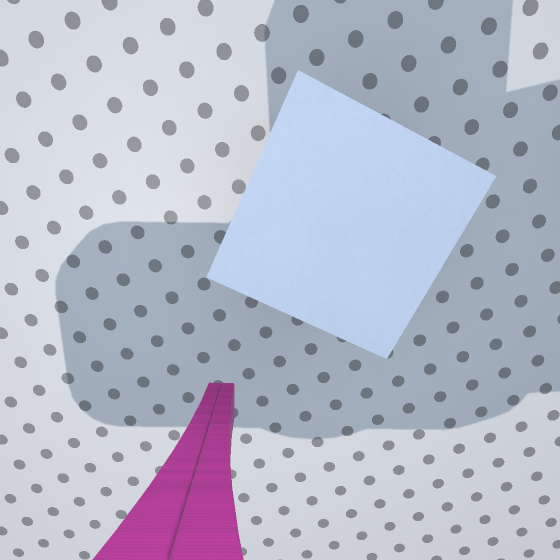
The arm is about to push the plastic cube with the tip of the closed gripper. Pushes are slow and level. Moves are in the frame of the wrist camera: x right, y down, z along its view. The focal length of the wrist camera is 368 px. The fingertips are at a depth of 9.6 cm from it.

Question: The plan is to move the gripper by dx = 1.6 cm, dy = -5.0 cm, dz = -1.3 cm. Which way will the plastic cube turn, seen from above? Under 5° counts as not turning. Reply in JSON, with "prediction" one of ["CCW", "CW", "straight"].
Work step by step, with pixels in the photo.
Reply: The push goes from (222, 397) to (282, 194).
In the photo, it goes mostly up.
The center of mass is at (331, 219).
The push's line passes left of the center of mass.
Pushing up, left of the center of mass, turns it clockwise.
Answer: {"prediction": "CW"}
